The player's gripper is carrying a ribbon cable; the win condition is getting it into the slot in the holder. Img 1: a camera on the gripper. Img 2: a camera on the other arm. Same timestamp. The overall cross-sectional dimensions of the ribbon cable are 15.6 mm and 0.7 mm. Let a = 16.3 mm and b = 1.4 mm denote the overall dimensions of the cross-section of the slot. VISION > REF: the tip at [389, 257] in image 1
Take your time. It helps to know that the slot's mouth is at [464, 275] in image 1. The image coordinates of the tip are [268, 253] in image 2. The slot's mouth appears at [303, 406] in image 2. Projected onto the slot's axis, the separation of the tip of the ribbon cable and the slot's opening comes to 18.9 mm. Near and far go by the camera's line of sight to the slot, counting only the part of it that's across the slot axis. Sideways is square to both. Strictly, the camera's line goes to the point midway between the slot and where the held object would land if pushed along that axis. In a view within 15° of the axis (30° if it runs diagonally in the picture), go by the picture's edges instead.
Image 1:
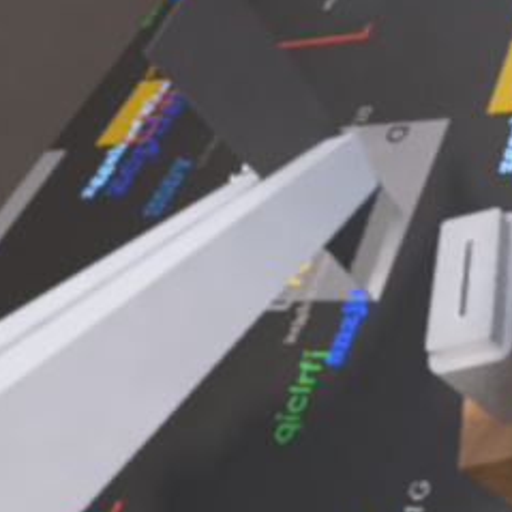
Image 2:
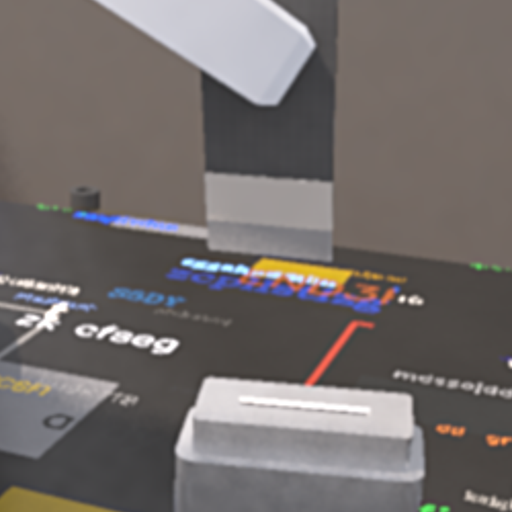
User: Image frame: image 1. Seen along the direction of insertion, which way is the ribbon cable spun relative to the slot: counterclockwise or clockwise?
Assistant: It's spun clockwise.
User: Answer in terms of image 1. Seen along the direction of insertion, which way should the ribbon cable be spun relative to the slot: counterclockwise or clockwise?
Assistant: It should be spun counterclockwise.
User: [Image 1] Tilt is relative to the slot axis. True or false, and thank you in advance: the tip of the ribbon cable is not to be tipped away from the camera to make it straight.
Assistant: True
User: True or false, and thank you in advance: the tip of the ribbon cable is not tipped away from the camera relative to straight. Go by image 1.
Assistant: False
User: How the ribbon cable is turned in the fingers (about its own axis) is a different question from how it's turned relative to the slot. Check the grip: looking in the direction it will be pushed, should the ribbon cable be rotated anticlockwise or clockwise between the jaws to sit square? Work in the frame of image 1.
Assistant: It should be rotated anticlockwise between the jaws.
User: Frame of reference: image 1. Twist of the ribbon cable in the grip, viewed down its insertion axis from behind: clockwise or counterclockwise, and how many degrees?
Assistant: Clockwise 10.6°
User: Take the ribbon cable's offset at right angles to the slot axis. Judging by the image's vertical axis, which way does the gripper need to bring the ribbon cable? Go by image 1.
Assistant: Up
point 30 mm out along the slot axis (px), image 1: [378, 186]
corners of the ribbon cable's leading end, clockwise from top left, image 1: [401, 216], [405, 216], [377, 301], [373, 301]
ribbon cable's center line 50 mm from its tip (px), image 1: [226, 58]
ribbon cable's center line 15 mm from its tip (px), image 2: [267, 135]
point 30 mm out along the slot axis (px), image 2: [323, 173]
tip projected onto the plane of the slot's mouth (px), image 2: [260, 391]
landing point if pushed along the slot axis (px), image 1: [444, 308]
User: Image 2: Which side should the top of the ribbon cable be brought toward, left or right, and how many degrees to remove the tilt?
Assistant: Right, 3.5°
